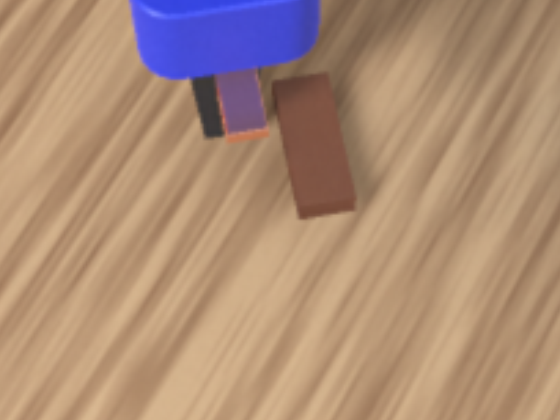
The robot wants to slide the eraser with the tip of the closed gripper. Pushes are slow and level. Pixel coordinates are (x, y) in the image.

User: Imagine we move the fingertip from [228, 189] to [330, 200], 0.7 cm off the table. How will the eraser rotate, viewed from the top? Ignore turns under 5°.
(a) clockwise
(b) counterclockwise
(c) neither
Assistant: b
